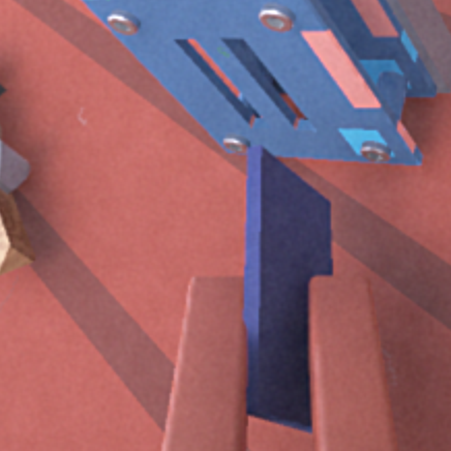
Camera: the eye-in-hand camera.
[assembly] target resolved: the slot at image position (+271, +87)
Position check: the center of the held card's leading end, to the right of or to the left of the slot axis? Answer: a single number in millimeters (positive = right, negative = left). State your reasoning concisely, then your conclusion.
Leading end at (291,175), slot at (271,87)
Gap along the axis ≈ 11.3 mm
Pushed straight in, it lands at (312,107)
Its miss has a component of 45.3 px right
Scale that way ≈ 6.59 px/mm
Offset = 45.3 / 6.59 = 6.9 mm
Answer: +6.9

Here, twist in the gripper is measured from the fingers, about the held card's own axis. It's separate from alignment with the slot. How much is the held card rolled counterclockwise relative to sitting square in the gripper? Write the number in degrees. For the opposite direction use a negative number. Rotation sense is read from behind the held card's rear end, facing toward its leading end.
+26

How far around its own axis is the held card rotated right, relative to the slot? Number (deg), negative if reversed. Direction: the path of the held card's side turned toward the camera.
+2

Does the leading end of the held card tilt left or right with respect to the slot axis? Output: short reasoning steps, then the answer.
Leading end at (291,175)
30 mm back along its center line: (293,408)
If it were straight, that would be at (224,395)
The difference has a component of 70.0 px right
At about 8.09 px/mm, that's 70.0 / 8.09 = 8.7 mm
Its rear end leans asin(8.7 / 30) = 17° that way, so its leading end points left
Answer: Left
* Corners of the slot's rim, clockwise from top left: (220,38), (242,38), (317,131), (296,130)
